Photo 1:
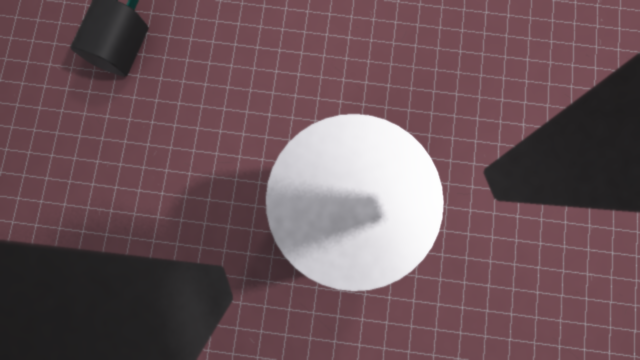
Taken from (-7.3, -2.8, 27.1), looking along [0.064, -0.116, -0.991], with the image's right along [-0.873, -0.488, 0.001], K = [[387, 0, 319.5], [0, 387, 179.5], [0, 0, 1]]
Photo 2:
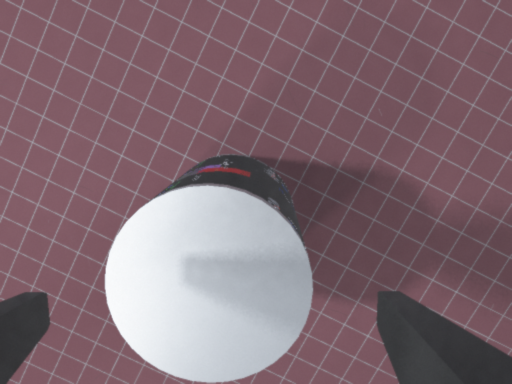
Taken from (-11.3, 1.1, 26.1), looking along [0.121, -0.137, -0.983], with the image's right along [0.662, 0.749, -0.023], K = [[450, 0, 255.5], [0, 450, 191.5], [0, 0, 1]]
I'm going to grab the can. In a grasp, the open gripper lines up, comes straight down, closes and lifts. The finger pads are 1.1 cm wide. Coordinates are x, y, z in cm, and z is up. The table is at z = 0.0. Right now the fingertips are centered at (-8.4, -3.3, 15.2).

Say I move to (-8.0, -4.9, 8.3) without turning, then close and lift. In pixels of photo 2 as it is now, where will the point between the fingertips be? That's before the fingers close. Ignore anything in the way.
(210, 265)

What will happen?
It's held firmly, and lifts cleanly.

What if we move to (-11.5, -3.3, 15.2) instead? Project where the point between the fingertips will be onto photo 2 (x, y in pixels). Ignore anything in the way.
(129, 222)

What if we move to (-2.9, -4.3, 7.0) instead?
(299, 329)

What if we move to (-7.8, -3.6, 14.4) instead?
(222, 316)

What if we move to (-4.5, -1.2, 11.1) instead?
(345, 297)

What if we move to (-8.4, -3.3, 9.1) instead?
(230, 240)

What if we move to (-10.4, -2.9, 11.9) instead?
(193, 211)
